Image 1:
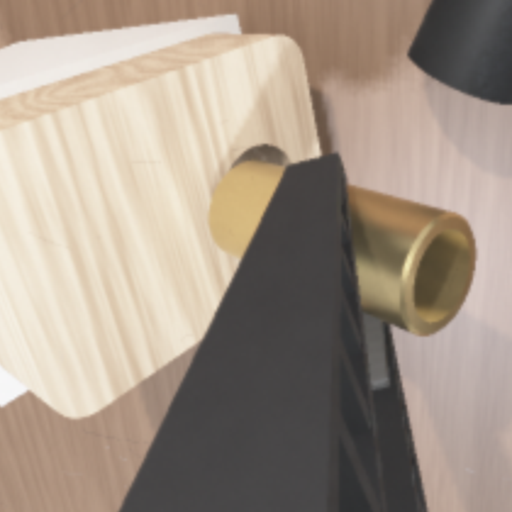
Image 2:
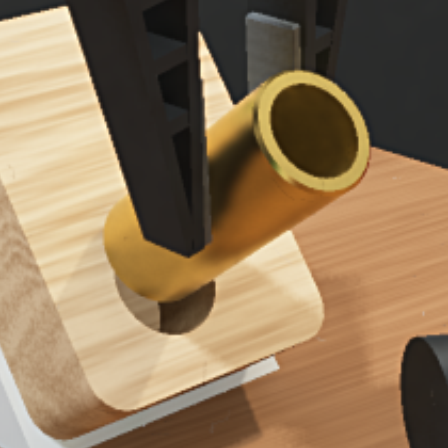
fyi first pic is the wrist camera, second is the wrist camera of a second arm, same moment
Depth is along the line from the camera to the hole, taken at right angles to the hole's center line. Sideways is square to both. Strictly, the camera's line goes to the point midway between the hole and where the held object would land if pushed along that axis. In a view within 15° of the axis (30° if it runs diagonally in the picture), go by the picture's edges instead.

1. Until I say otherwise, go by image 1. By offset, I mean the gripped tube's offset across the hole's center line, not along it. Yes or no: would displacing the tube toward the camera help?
No
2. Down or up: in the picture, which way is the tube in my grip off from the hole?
down
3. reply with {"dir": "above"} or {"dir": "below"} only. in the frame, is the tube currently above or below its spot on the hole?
{"dir": "below"}
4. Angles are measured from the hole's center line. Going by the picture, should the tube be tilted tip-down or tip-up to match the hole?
tip-down
